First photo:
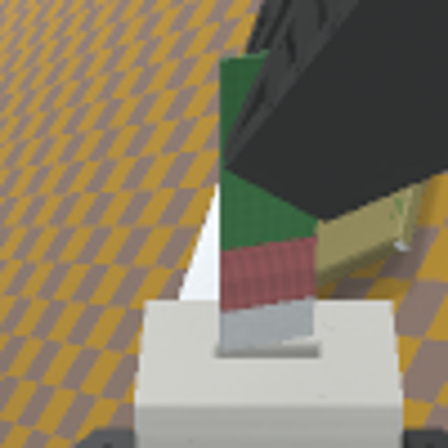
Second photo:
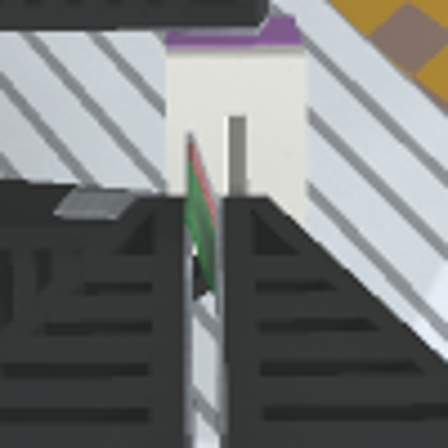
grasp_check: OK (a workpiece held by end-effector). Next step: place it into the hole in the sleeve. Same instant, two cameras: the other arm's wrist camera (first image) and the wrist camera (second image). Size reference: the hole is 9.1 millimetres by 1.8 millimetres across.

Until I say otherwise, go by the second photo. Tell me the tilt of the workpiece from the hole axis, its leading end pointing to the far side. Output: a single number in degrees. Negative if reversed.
-1
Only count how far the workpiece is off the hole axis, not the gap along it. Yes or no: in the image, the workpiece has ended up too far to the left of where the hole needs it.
Yes
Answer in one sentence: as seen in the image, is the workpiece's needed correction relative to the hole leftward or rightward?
Its needed correction is rightward.
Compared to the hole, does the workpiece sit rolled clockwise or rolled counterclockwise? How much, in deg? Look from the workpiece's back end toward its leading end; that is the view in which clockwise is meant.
18° counterclockwise
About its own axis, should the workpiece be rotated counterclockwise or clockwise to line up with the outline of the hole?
clockwise
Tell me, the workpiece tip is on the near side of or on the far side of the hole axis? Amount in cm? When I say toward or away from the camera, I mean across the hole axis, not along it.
0.03 cm to the near side
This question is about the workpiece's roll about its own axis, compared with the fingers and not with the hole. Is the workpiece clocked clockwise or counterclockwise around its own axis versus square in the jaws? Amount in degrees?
18° counterclockwise
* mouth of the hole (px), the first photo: (268, 350)
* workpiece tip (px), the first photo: (267, 341)
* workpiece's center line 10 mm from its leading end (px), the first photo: (268, 241)
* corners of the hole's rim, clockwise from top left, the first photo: (217, 344), (320, 344), (320, 356), (216, 356)
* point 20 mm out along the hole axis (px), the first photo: (268, 150)
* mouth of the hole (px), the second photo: (236, 156)
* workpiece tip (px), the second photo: (201, 165)
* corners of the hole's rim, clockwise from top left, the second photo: (227, 116), (244, 116), (244, 195), (228, 196)
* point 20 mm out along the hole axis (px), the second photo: (241, 215)
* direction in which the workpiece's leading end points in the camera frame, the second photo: [0.02, -0.22, 0.97]
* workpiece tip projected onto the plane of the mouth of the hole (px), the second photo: (201, 155)
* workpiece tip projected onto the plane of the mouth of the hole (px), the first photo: (267, 377)
